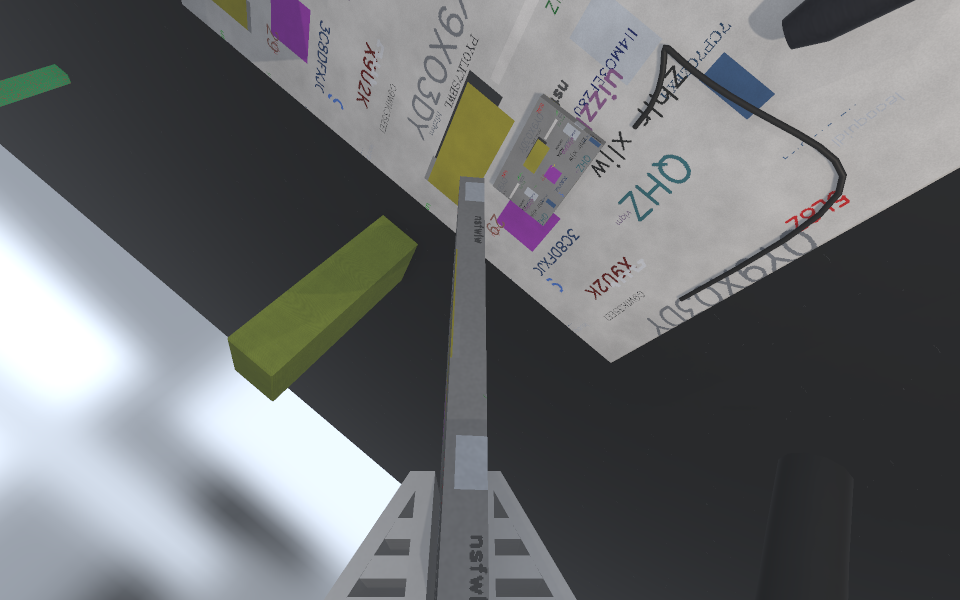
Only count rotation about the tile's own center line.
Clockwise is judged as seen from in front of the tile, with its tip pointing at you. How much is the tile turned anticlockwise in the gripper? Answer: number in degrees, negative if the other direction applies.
5
